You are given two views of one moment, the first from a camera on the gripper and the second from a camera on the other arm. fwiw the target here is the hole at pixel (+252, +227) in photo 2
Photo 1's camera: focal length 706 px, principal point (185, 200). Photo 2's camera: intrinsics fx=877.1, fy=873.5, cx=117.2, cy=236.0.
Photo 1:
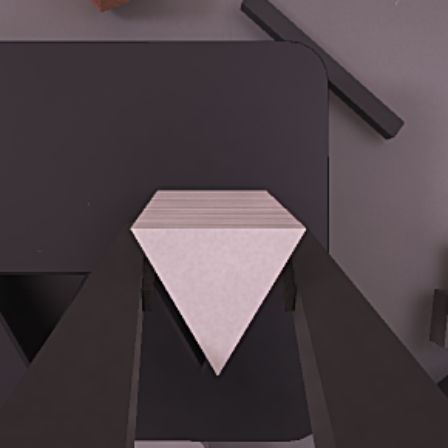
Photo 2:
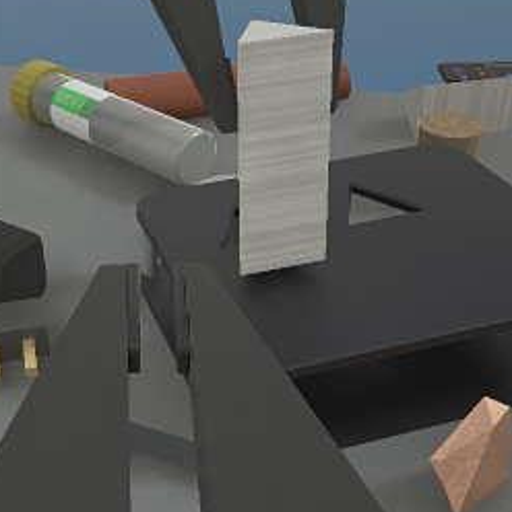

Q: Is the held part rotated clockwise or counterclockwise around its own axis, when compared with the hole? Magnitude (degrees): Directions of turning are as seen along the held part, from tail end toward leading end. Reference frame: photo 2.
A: 0°

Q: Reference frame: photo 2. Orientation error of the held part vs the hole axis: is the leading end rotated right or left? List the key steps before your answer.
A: Leading end at (272, 256)
50 mm back along its center line: (273, 99)
If it were straight, that would be at (278, 106)
The difference has a component of 5.2 px left
At about 3.62 px/mm, that's 5.2 / 3.62 = 1.4 mm
Its tail end leans asin(1.4 / 50) = 2° that way, so its leading end points right
So: right

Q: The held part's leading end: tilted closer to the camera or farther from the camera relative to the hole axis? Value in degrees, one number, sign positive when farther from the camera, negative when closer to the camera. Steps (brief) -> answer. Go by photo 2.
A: If it were straight, the held part would be seen about 57° from end-on
It's seen about 63° from end-on
Its tail end leans 63 - 57 = 6° farther from the camera, so its leading end points closer to the camera
So: -6

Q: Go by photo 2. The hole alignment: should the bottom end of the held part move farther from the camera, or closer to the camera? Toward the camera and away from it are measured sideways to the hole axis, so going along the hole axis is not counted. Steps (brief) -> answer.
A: Leading end at (272, 256), hole at (252, 227)
Gap along the axis ≈ 3.1 mm
Pushed straight in, it lands at (272, 264)
Its miss has a component of 35.7 px closer to the camera
Scale that way ≈ 1.68 px/mm
Offset = 35.7 / 1.68 = 21.3 mm
So: farther
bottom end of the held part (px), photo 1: (211, 221)
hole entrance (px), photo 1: (201, 306)
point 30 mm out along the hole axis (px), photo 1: (203, 326)
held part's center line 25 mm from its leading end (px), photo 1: (213, 235)
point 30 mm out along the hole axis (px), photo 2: (254, 146)
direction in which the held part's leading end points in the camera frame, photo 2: [0.07, 0.90, 0.44]
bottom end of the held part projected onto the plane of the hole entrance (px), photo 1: (211, 221)
